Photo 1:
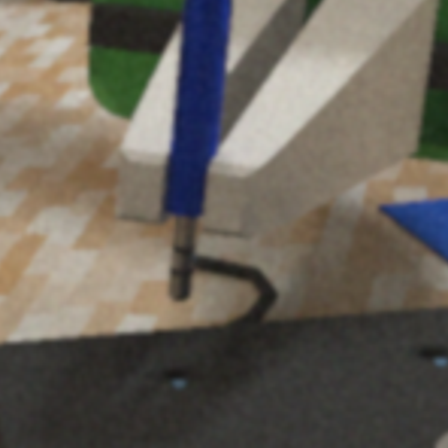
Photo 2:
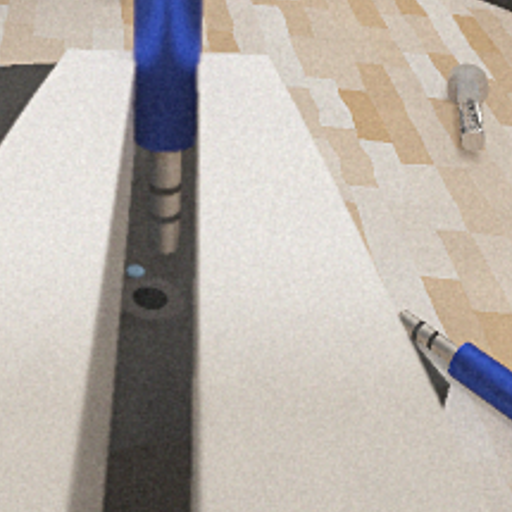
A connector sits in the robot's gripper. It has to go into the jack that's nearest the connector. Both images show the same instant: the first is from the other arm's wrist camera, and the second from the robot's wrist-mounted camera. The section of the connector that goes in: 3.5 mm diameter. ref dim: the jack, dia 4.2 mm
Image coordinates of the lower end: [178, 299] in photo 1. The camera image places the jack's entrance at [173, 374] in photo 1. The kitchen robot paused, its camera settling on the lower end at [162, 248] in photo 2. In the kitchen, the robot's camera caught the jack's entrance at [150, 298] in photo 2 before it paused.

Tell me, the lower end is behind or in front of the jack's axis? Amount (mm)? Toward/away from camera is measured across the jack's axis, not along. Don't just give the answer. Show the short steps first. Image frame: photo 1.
Photo 1: lower end at [178, 299], jack at [173, 374]
Photo 2: lower end at [162, 248], jack at [150, 298]
Let g be the gap along the axis, d the offset away from photo 1's camera, and s the offset to the right in photo 1
s ≈ 1.0 mm
In photo 1 it looks 11.4 mm out along the axis: 0.94 g + 0.34 d = 11.4
In photo 2 it looks 5.4 mm out along the axis: 0.81 g - 0.56 d - 0.18 s = 5.4
Solving: g = 10.3 mm, d = 5.0 mm
So: behind, 5.0 mm
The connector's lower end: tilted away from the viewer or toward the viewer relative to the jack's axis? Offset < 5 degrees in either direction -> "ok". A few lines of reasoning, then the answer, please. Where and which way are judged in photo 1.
Lower end at [178, 299]
30 mm back along its center line: [198, 104]
If it were straight, that would be at [174, 102]
The difference has a component of 1.0 px toward the viewer
At about 1.53 px/mm, that's 1.0 / 1.53 = 0.7 mm
Its upper end leans asin(0.7 / 30) = 1° that way, so its lower end points away from the viewer
So: ok
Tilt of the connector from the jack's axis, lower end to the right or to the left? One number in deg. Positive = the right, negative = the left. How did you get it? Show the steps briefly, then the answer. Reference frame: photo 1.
Lower end at [178, 299]
30 mm back along its center line: [198, 104]
If it were straight, that would be at [174, 102]
The difference has a component of 23.7 px to the right
At about 6.92 px/mm, that's 23.7 / 6.92 = 3.4 mm
Its upper end leans asin(3.4 / 30) = 7° that way, so its lower end points to the left
So: -7
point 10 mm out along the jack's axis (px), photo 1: [172, 311]
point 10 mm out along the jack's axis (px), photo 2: [161, 225]
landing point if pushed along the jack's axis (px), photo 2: [150, 325]
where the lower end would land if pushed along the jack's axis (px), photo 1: [180, 363]
